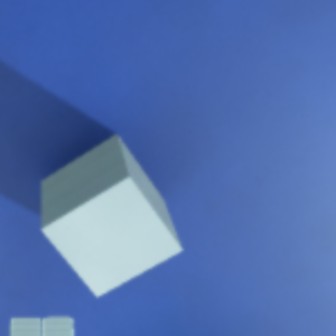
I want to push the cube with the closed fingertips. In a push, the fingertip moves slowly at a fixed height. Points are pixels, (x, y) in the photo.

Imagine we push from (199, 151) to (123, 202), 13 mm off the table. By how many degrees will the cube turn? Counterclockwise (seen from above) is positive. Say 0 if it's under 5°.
0
